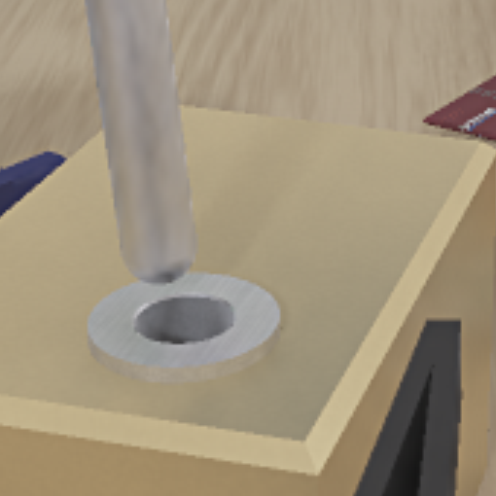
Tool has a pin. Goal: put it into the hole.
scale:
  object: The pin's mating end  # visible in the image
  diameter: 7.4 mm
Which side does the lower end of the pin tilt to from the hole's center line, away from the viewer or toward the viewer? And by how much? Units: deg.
toward, 3.6°

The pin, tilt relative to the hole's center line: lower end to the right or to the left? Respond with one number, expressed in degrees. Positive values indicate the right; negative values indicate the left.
5.1

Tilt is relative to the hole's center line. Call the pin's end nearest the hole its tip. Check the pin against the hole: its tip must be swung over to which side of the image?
Left

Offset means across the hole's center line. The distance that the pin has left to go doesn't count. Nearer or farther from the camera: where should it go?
nearer

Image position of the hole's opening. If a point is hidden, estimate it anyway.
(184, 317)

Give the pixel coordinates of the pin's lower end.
(163, 280)

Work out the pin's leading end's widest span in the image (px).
35 px

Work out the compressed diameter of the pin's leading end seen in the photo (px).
14 px

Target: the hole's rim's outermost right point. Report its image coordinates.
(233, 314)

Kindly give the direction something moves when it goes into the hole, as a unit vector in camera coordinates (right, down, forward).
[-0.04, 0.94, 0.33]

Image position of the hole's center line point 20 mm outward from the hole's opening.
(178, 127)

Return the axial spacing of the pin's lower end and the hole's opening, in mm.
2 mm

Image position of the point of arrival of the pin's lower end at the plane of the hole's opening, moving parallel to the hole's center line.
(164, 298)

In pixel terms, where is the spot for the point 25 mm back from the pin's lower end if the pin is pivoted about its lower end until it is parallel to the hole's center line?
(155, 41)

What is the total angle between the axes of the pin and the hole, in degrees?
6.3°
